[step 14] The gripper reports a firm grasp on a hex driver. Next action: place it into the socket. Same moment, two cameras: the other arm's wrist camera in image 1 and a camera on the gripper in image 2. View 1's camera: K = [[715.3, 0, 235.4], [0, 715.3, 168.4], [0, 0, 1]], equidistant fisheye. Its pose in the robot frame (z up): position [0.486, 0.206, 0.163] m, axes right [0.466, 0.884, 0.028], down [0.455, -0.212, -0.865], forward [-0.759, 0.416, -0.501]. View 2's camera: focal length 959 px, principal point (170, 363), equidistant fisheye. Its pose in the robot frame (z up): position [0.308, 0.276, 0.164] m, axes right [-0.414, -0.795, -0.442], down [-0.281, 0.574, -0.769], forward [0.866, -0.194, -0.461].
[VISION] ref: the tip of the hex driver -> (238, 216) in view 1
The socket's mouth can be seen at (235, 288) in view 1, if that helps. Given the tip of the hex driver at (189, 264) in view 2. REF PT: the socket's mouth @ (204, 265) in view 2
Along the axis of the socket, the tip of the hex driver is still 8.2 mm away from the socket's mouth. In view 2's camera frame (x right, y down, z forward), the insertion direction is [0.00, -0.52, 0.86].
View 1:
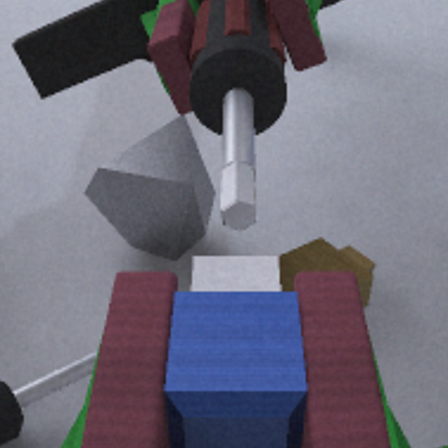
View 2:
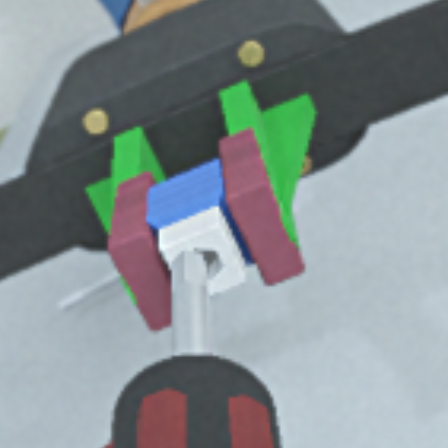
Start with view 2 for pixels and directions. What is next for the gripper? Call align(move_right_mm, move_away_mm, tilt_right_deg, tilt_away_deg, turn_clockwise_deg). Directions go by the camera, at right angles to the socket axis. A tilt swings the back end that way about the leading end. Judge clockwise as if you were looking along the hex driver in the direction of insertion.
align(2.0, 4.3, 0, 0, -8)
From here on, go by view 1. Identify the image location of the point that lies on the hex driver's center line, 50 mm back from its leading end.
(238, 67)
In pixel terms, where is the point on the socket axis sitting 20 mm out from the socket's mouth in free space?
(235, 198)
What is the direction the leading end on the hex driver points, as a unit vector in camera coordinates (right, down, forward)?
[0.00, 0.49, -0.87]
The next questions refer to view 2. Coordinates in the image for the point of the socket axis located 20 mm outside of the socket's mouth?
(208, 334)
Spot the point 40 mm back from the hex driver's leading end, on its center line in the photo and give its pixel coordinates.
(195, 440)
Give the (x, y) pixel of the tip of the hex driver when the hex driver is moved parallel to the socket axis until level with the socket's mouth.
(188, 239)
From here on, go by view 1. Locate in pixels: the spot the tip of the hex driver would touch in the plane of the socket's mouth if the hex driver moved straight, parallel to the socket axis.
(239, 257)
